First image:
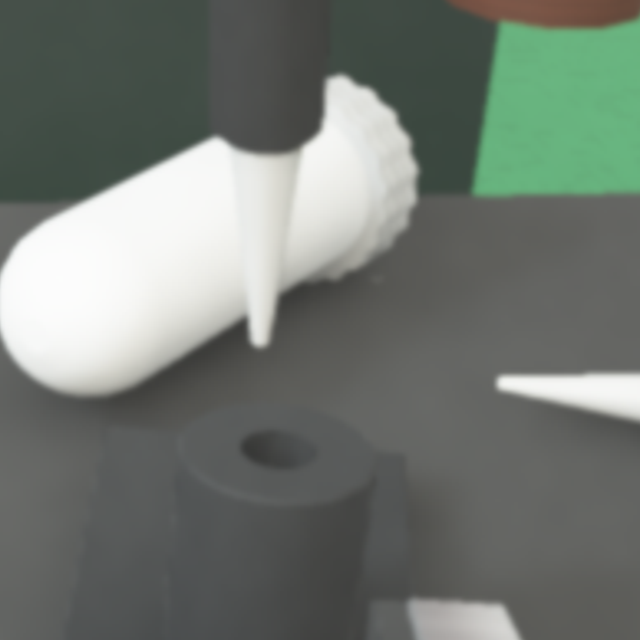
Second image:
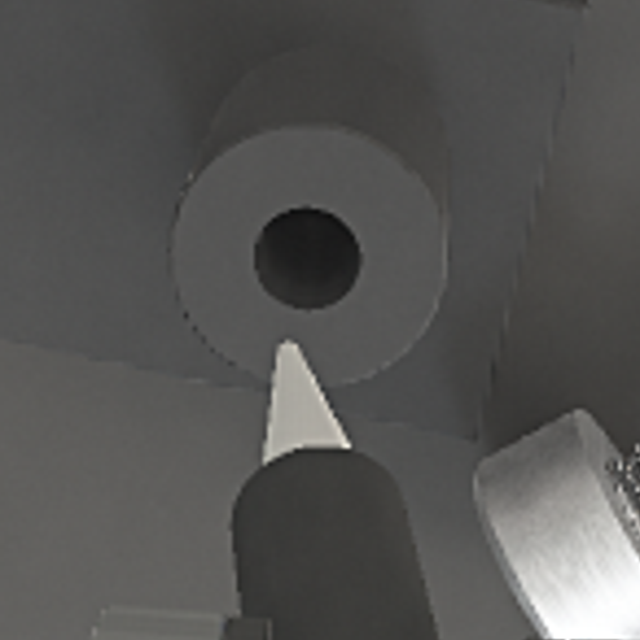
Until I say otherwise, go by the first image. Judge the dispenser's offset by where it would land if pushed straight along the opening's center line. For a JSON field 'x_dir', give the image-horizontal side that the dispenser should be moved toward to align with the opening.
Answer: right
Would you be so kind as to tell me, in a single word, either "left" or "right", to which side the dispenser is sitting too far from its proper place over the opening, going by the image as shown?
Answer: left
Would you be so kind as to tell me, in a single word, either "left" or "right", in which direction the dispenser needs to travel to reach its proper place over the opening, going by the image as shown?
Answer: right
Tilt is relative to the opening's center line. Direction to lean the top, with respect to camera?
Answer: Away from the camera.
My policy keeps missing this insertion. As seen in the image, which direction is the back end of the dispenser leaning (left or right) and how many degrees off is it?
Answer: Left, 3.3 degrees
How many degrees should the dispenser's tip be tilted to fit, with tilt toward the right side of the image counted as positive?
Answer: -3.3°
